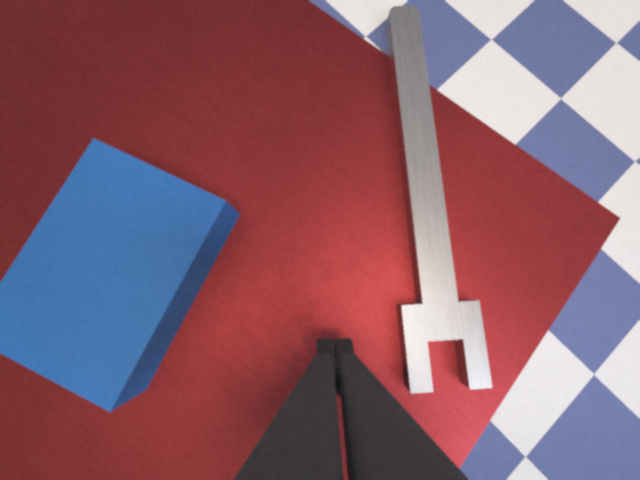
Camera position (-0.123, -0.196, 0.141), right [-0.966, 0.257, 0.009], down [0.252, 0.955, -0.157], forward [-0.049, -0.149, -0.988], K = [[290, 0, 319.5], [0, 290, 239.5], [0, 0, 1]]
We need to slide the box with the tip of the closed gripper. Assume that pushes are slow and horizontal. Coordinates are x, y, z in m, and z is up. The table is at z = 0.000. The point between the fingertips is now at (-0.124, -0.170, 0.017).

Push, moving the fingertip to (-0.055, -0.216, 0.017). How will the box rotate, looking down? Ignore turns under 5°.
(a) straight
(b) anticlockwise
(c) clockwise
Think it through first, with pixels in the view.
The push goes from (334, 348) to (147, 280).
In the view, it goes mostly left.
The center of mass is at (120, 267). Projected to the push's height, it's at (112, 266).
The push's line passes through the center of mass.
Pushing left, through the center of mass, slides it with almost no turn.
Answer: a

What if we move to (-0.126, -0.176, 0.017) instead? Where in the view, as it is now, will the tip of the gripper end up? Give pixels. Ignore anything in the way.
(334, 330)

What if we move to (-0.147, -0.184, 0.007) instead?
(374, 298)

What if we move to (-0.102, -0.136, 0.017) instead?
(303, 451)
